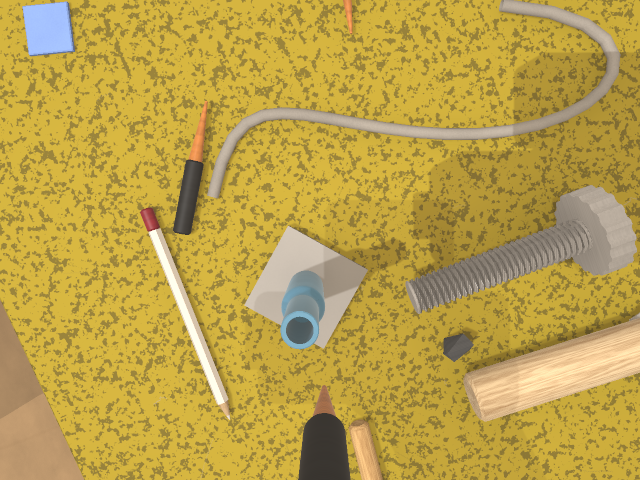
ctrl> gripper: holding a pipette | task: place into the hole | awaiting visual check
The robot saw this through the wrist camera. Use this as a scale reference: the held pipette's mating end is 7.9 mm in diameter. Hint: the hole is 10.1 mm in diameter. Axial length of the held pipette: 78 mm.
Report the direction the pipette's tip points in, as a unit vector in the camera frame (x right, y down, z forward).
[0.01, 0.00, 1.00]
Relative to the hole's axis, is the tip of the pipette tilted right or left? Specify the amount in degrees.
right, 1°
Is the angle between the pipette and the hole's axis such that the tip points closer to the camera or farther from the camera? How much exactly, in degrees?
farther, 3°
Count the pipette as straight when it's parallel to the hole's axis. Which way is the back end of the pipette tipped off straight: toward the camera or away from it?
The back end is tipped toward the camera.
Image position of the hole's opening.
[299, 330]
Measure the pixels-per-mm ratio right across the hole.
2.8
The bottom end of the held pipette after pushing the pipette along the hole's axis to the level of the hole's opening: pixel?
[323, 367]
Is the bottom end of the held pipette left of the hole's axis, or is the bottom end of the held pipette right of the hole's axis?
right
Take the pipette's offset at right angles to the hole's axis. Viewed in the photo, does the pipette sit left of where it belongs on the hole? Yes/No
No
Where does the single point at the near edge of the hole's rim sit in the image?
[300, 316]
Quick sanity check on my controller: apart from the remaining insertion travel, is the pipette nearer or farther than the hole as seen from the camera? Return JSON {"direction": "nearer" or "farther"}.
{"direction": "farther"}
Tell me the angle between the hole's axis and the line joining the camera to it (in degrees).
14°
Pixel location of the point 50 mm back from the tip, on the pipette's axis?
[324, 461]
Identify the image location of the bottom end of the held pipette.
[324, 387]
